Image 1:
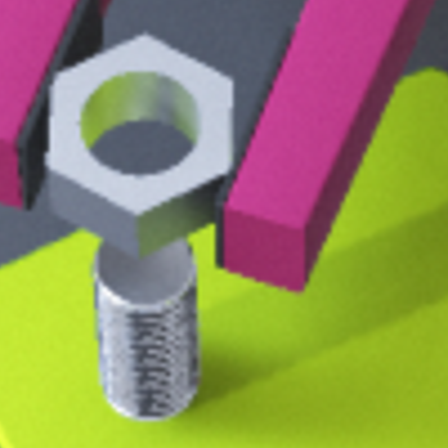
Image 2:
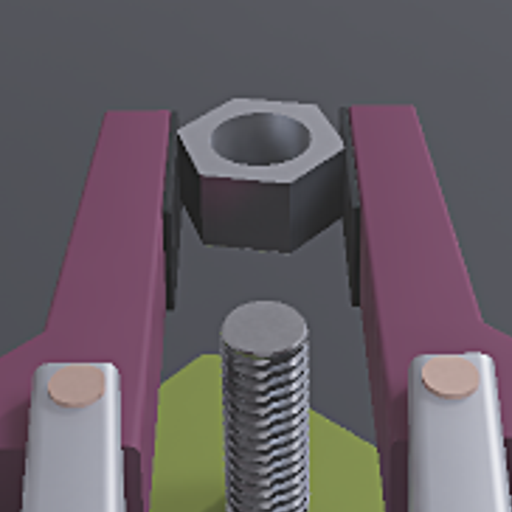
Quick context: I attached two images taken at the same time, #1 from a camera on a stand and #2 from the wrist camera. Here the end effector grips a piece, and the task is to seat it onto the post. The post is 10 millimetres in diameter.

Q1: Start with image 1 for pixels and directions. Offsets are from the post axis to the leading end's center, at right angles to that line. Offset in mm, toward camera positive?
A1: -1 mm
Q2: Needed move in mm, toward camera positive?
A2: 1 mm
